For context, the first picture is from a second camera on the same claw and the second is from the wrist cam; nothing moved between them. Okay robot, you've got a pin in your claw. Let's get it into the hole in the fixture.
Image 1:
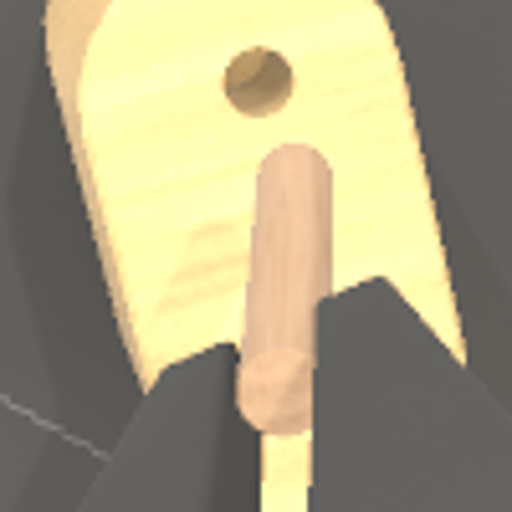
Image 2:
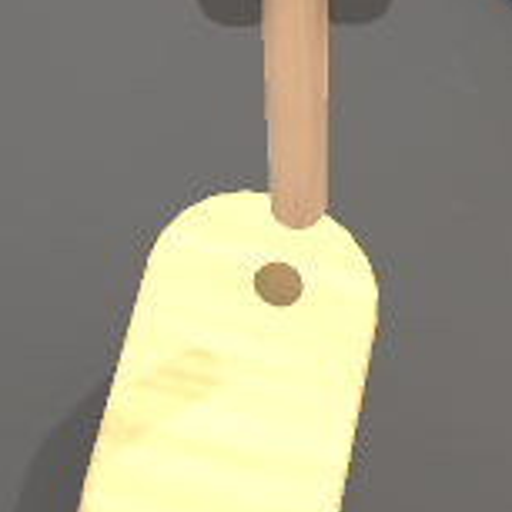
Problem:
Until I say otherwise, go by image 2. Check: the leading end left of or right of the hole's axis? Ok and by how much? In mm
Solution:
Left, 1.1 mm
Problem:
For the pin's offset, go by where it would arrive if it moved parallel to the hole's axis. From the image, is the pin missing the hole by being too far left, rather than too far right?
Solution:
Yes
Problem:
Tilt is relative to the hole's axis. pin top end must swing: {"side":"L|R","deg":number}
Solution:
{"side":"R","deg":11}
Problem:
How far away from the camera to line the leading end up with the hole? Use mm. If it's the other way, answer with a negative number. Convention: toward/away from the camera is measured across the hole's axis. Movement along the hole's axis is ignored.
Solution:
2.7
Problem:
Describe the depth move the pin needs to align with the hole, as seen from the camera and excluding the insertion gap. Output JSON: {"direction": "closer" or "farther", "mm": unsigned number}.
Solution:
{"direction": "farther", "mm": 2.7}
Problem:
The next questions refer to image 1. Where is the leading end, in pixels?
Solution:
(294, 179)
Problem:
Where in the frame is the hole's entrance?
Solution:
(258, 82)
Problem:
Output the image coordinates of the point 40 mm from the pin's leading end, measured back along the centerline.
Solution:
(285, 383)
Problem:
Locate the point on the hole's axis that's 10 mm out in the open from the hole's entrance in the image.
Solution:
(279, 107)
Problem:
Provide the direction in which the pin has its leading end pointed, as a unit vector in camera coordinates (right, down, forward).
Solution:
[-0.01, -0.36, 0.93]
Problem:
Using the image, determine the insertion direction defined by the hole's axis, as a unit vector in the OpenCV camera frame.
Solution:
[-0.19, -0.29, 0.94]
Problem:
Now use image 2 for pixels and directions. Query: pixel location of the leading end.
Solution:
(298, 205)
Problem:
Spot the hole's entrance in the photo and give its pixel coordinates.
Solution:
(278, 283)
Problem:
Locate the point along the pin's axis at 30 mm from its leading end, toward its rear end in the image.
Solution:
(295, 25)
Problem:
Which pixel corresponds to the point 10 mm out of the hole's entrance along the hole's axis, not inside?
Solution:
(295, 241)
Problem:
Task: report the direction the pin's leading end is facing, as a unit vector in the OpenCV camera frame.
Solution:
[0.00, 0.52, 0.85]
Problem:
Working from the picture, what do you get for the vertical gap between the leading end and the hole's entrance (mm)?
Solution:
21.5 mm
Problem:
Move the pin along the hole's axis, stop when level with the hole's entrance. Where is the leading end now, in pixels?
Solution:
(261, 300)
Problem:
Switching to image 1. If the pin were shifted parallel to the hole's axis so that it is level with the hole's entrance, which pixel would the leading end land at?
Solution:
(248, 117)
